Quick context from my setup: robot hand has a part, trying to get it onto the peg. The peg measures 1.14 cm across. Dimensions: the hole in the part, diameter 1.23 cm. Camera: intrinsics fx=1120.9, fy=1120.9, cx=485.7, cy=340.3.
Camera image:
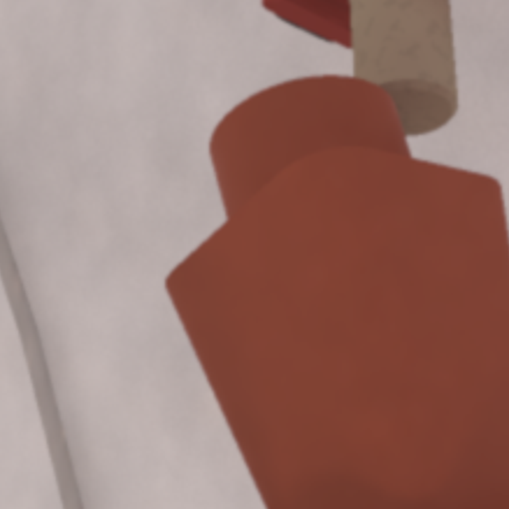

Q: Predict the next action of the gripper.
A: Swing the part's back end 13° left, pivoting on its leading end. Move the part 11 mm right and 2 mm to the far side. Then guide it straight on.
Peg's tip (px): [407, 113]
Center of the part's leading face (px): [303, 131]
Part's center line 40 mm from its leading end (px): [408, 483]
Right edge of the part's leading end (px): [395, 110]
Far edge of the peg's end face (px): [406, 136]
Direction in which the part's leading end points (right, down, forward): [-0.30, -0.90, 0.32]
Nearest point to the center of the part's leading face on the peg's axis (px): [409, 139]
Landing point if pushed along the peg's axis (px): [302, 104]
